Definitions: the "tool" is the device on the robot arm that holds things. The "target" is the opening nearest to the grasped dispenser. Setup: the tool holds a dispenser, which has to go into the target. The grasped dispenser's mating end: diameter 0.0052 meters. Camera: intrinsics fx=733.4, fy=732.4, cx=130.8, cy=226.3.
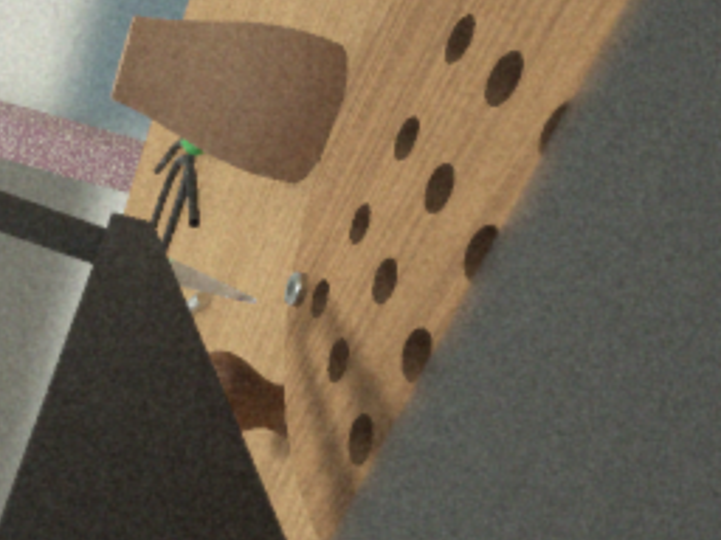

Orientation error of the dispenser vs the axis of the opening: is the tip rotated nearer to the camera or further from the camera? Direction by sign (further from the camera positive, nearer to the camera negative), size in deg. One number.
-1
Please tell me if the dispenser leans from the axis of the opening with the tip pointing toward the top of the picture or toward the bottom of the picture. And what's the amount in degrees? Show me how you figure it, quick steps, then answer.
Tip at (255, 301)
30 mm back along its center line: (95, 244)
If it were straight, that would be at (91, 257)
The difference has a component of 13.6 px toward the top of the picture
At about 5.78 px/mm, that's 13.6 / 5.78 = 2.4 mm
Its rear end leans asin(2.4 / 30) = 5° that way, so its tip points toward the bottom of the picture
Final answer: Down, 5°
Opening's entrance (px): (319, 298)
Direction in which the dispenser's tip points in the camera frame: [0.94, 0.34, 0.08]
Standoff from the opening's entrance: 11.0 mm
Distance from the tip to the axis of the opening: 3.5 mm
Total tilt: 5°
